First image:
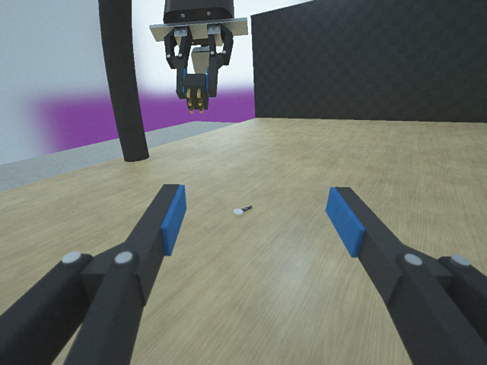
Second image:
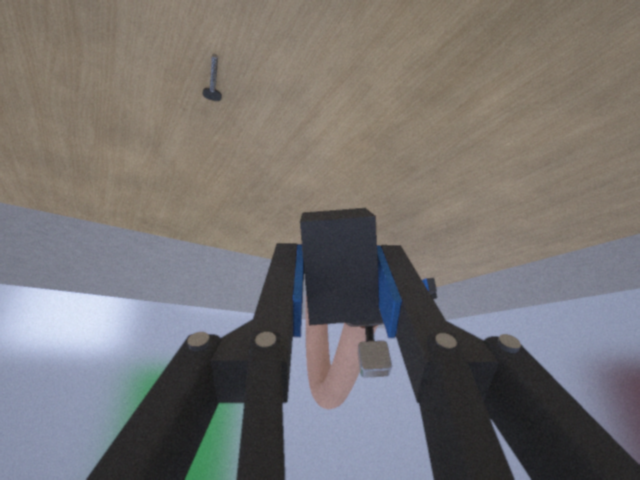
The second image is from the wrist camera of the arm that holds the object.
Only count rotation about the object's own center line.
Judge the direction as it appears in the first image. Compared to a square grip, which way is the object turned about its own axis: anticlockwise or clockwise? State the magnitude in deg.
6° clockwise
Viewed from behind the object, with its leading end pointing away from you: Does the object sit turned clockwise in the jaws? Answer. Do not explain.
No
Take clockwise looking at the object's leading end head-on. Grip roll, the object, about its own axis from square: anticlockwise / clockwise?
Clockwise
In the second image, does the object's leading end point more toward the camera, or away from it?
Away
